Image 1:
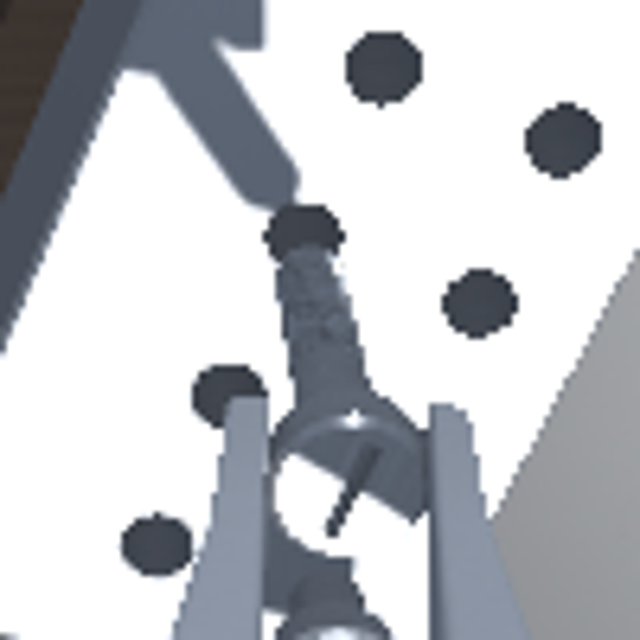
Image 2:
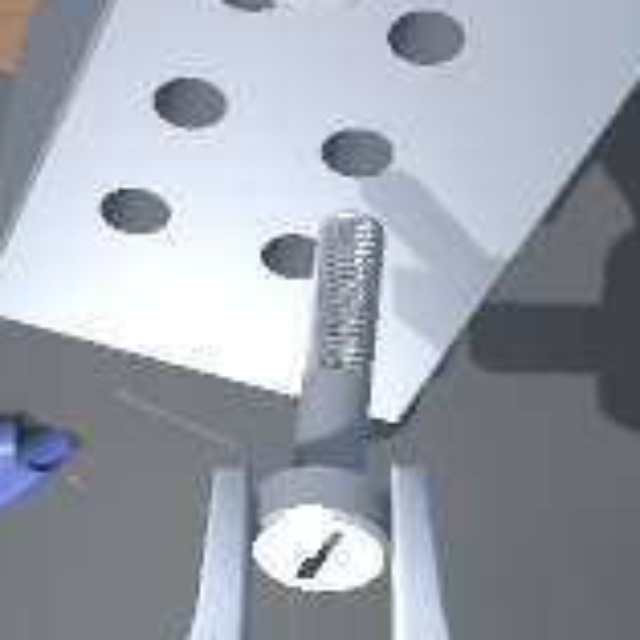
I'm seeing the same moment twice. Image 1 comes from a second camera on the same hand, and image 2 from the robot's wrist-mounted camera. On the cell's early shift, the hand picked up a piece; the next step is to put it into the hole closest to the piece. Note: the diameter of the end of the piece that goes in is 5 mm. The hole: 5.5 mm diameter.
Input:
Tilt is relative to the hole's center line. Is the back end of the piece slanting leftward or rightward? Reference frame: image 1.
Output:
It slants rightward.

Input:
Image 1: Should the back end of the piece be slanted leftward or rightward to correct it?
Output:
It should be slanted leftward.

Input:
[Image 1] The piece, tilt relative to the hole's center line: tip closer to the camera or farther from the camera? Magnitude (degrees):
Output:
0°
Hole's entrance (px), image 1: [303, 237]
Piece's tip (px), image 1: [310, 278]
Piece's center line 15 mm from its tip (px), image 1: [331, 387]
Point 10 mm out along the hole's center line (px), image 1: [310, 304]
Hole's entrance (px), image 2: [357, 153]
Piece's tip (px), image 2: [352, 231]
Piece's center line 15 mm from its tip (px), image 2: [334, 400]
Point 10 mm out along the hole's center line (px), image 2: [352, 257]
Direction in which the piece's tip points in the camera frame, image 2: [0.09, -0.72, 0.69]
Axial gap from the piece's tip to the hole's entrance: 7 mm
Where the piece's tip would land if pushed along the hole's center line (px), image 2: [356, 157]
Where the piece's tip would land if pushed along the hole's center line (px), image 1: [305, 230]
